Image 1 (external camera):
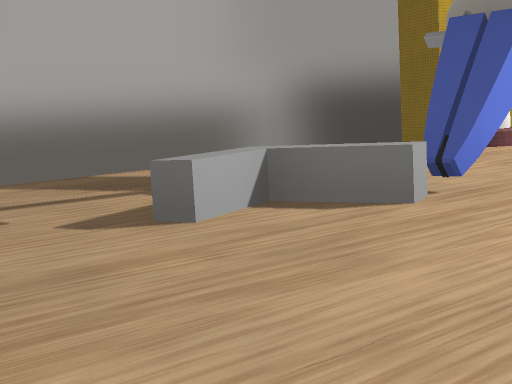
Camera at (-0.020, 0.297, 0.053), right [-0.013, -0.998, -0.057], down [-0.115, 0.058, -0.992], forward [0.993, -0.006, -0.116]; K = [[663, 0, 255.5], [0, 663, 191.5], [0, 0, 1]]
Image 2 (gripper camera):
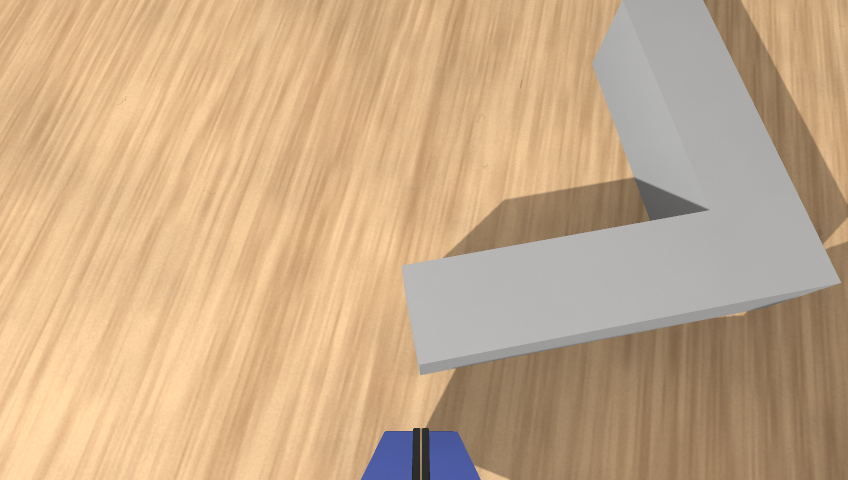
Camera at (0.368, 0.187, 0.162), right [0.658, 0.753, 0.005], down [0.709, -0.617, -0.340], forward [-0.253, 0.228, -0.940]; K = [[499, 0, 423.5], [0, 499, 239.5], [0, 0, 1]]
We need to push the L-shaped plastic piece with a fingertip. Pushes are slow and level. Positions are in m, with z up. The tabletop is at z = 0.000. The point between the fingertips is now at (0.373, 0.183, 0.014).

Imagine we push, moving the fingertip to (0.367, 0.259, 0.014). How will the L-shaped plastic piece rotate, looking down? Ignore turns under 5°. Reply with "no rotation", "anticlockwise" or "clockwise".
clockwise
